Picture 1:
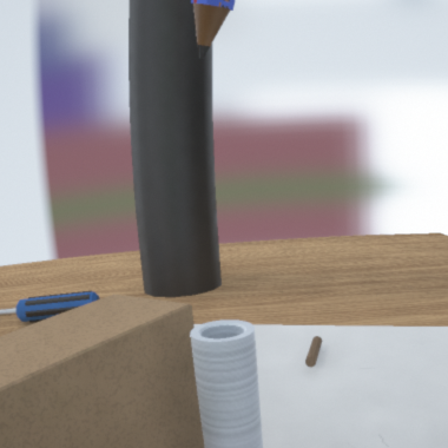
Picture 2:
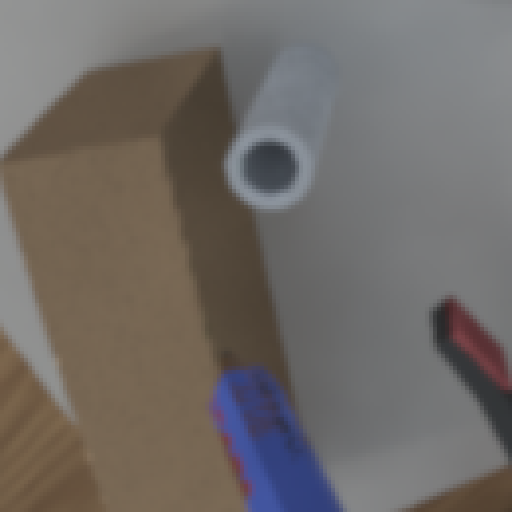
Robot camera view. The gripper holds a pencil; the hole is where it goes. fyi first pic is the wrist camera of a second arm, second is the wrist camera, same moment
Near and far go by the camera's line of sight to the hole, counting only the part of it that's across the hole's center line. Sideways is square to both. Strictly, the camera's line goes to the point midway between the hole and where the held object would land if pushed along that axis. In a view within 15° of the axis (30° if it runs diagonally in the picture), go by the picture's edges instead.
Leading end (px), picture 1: [201, 58]
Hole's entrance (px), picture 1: [222, 330]
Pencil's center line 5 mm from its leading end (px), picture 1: [205, 38]
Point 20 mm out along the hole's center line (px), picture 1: [215, 253]
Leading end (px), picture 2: [226, 353]
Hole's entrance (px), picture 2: [269, 168]
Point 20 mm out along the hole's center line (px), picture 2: [255, 207]
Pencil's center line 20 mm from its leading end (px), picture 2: [258, 426]
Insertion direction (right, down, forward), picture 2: [-0.05, -0.51, 0.86]
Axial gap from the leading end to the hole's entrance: 67.7 mm
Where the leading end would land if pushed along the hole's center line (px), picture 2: [281, 181]
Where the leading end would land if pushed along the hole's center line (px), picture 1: [221, 334]
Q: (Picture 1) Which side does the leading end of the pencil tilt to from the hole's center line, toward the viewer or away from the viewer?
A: Away
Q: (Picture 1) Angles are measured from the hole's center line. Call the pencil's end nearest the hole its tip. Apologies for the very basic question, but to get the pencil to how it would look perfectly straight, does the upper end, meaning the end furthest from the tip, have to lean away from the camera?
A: Yes
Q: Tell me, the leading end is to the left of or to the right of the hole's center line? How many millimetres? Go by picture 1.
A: 0.4 mm left
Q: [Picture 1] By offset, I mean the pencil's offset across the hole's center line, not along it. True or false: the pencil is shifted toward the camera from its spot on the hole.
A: True
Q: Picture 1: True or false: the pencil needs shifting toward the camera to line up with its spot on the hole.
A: False
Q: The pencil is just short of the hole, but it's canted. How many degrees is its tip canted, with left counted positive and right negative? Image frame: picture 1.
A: +14°
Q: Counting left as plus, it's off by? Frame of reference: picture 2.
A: -3.0 mm
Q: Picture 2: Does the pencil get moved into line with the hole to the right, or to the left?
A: left
